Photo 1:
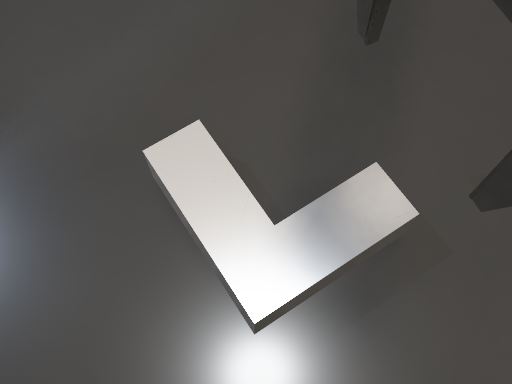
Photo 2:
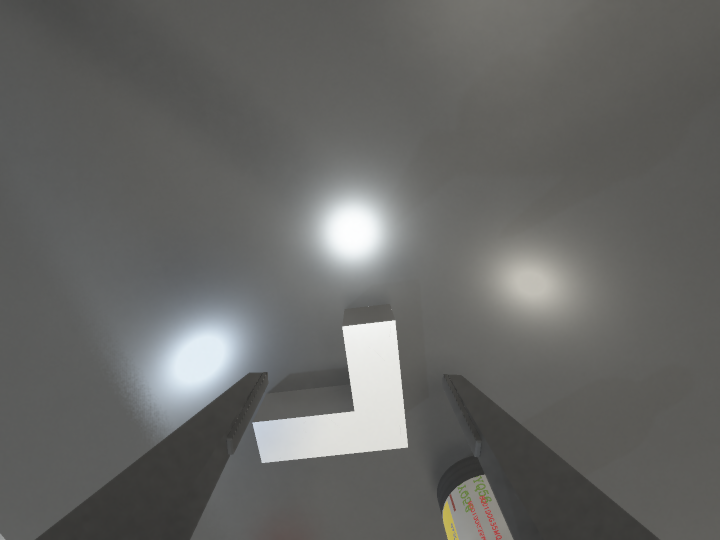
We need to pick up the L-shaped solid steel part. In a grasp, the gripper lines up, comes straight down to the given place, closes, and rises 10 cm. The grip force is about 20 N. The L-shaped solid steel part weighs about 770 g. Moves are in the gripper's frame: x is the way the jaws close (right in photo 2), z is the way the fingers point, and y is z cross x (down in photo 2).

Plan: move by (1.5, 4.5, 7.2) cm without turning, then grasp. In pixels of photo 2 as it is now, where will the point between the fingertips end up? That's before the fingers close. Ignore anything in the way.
(379, 375)

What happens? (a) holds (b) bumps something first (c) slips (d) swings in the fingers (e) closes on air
a
